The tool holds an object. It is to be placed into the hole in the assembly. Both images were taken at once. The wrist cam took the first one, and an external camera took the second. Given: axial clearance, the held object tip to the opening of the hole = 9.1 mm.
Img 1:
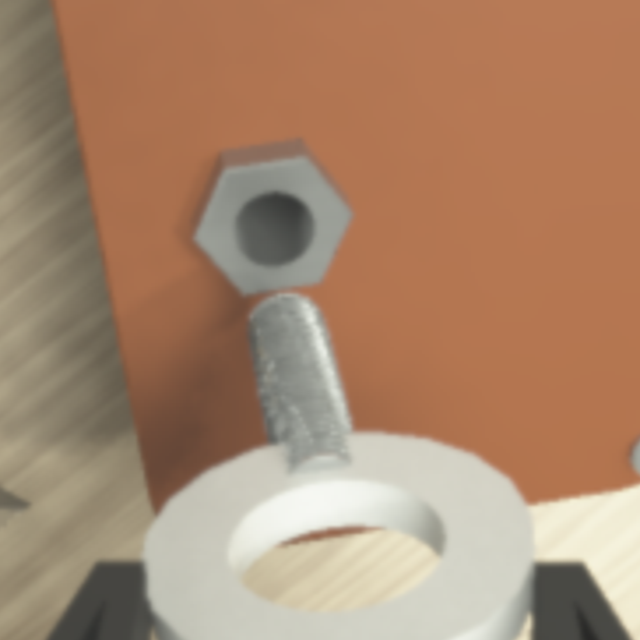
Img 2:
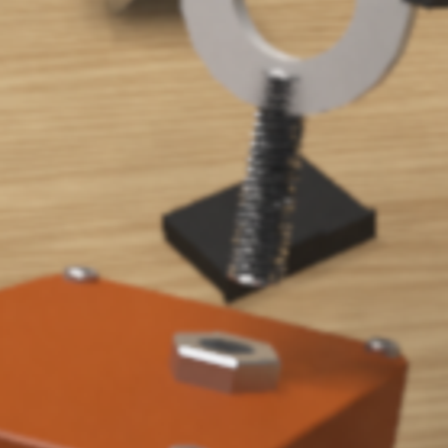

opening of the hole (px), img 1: x=274, y=229
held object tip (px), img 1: x=285, y=326
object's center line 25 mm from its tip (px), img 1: x=316, y=463
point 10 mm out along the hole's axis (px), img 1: x=285, y=276
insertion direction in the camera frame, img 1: [-0.14, -0.61, 0.78]
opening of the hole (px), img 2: x=226, y=346
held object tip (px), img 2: x=255, y=279
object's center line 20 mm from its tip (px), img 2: x=276, y=141
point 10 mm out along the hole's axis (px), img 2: x=237, y=278
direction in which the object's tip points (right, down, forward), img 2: [-0.17, 0.95, 0.26]
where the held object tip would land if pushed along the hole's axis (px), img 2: x=245, y=340
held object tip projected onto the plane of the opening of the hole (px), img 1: x=276, y=283

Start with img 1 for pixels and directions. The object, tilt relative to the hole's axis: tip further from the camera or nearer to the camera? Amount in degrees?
0°

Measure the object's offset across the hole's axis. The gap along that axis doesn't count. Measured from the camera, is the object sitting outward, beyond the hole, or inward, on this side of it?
Outward

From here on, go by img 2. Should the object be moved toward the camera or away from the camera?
toward the camera
